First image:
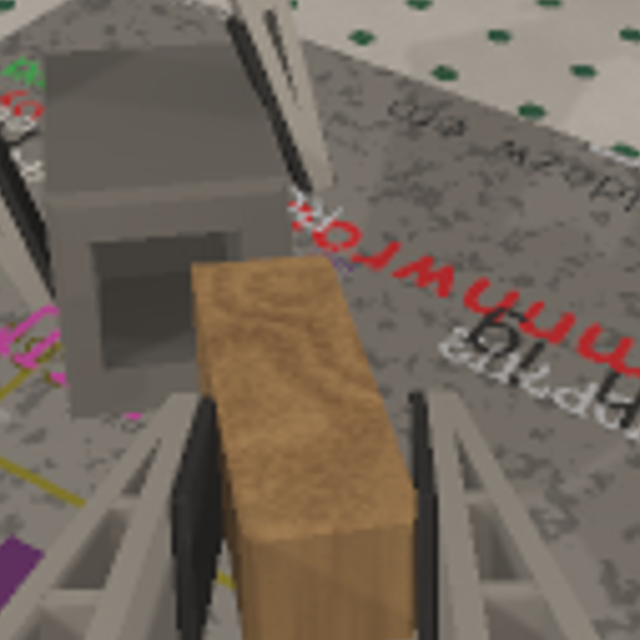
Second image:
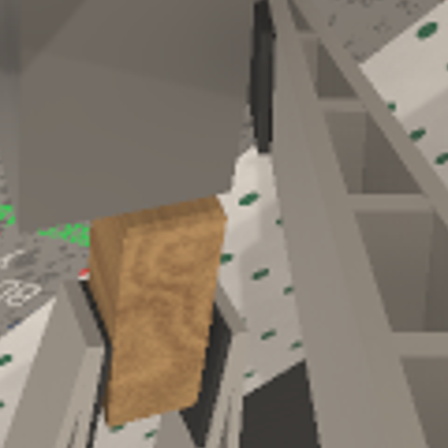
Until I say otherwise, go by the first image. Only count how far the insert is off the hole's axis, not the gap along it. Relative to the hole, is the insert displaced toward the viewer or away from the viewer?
Toward the viewer
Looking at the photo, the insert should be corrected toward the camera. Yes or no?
No
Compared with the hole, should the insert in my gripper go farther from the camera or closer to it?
It should go farther from the camera.
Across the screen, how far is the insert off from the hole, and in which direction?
11.4 mm to the right
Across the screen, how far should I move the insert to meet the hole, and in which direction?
11.4 mm to the left
